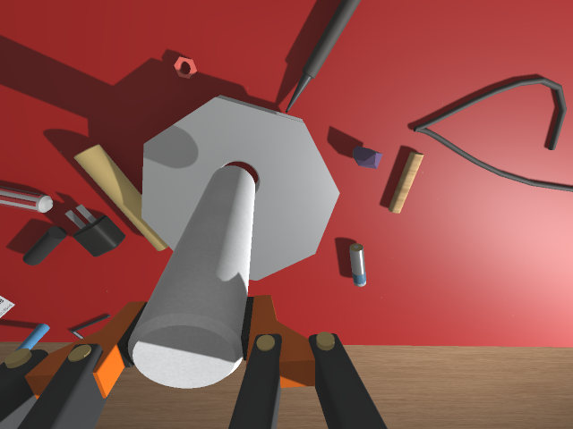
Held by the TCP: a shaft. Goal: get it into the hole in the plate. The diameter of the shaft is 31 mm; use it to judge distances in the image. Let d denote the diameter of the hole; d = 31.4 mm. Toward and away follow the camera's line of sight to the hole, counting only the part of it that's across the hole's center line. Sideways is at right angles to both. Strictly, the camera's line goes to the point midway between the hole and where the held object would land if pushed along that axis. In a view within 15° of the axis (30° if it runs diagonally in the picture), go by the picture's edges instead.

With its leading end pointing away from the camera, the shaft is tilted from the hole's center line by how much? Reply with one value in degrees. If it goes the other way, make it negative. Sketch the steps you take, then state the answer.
Leading end at (232, 186)
50 mm back along its center line: (223, 221)
If it were straight, that would be at (220, 222)
The difference has a component of 1.8 px towards the camera
At about 1.62 px/mm, that's 1.8 / 1.62 = 1.1 mm
Its rear end leans asin(1.1 / 50) = 1° that way, so its leading end points away from the camera
Answer: 1
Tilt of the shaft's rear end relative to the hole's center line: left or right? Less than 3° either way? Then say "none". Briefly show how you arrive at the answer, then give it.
Leading end at (232, 186)
50 mm back along its center line: (223, 221)
If it were straight, that would be at (220, 222)
The difference has a component of 2.8 px right
At about 1.94 px/mm, that's 2.8 / 1.94 = 1.4 mm
Its rear end leans asin(1.4 / 50) = 2° that way, so its leading end points left
Answer: none
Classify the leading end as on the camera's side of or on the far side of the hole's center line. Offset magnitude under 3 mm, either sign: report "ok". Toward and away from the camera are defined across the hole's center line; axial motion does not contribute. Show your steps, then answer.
Leading end at (232, 186), hole at (238, 180)
Gap along the axis ≈ 26.5 mm
Pushed straight in, it lands at (237, 173)
Its miss has a component of 6.6 px towards the camera
Scale that way ≈ 1.18 px/mm
Offset = 6.6 / 1.18 = 5.6 mm
Answer: camera's side
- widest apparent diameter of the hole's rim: 40 px
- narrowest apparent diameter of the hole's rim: 36 px
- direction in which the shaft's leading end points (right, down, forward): [-0.08, -0.47, 0.88]
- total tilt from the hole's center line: 2°
